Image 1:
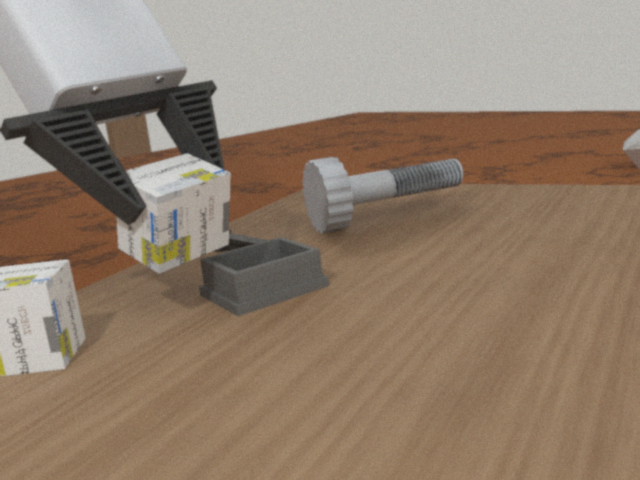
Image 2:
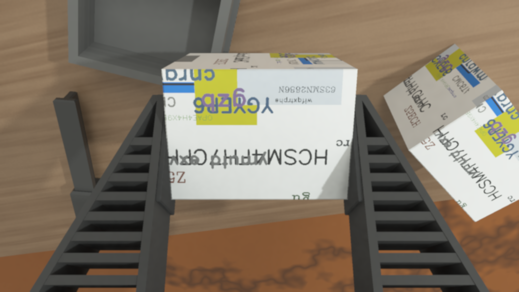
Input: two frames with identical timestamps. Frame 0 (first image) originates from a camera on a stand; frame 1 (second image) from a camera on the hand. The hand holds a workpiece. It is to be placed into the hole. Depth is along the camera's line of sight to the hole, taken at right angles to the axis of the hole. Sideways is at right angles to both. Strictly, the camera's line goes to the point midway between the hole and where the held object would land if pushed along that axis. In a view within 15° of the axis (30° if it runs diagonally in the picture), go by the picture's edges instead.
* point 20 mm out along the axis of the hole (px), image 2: (126, 50)
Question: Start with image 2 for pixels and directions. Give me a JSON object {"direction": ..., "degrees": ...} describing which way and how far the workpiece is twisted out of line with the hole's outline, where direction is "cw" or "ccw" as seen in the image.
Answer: {"direction": "ccw", "degrees": 15}
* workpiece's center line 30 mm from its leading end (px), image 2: (259, 128)
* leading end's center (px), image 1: (174, 246)
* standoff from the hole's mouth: 12.0 mm
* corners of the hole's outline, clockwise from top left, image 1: (208, 258), (278, 239), (311, 249), (236, 271)
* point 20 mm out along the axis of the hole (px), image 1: (254, 215)
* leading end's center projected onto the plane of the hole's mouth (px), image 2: (261, 85)
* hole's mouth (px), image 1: (259, 254)
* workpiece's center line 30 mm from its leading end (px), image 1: (173, 189)
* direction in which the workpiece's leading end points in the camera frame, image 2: [0.00, -0.31, 0.95]
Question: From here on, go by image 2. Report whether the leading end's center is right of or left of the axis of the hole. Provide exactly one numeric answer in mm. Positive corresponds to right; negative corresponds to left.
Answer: 40.8
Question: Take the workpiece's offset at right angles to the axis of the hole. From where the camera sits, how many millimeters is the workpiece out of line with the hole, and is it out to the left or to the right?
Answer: 40.8 mm, to the right
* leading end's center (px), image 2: (259, 102)
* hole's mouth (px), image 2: (146, 27)
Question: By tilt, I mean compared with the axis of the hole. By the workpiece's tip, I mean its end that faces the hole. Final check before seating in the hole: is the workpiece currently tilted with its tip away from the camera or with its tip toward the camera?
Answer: It is tilted with its tip 16° away from the camera.
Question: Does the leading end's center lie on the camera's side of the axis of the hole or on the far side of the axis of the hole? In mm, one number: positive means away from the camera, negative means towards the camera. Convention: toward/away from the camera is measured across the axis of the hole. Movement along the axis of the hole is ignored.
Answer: 2.6
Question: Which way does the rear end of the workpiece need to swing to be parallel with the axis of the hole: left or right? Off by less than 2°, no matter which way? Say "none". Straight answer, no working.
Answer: right
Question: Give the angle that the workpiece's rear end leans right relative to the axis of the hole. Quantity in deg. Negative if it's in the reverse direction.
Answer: -4
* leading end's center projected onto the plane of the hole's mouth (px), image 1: (178, 270)
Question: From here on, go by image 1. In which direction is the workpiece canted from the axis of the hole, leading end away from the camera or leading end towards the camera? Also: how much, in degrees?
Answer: away, 14°
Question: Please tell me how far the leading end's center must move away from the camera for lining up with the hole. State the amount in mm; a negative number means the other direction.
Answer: 7.3
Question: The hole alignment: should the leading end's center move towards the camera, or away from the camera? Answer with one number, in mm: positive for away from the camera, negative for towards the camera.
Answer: 7.3
